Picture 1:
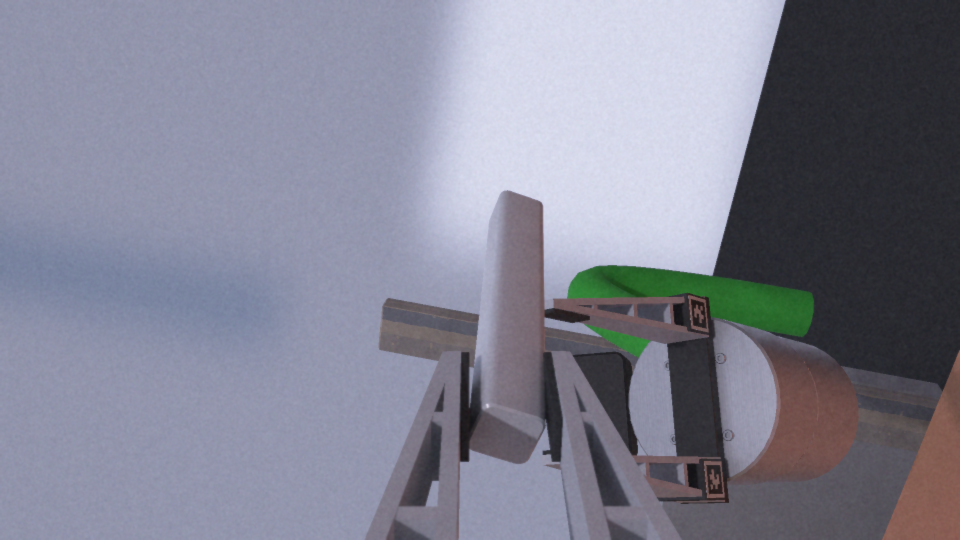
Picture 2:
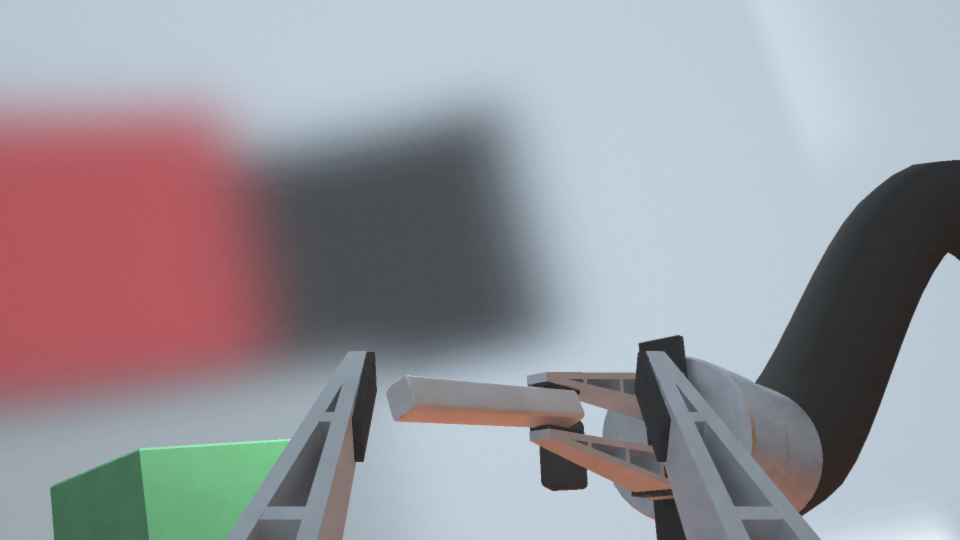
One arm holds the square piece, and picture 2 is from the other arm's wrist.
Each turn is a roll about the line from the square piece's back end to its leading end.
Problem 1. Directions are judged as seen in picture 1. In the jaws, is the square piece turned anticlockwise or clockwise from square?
clockwise

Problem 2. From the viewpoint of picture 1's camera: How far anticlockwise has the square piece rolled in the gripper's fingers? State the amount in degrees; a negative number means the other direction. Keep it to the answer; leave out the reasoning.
-19
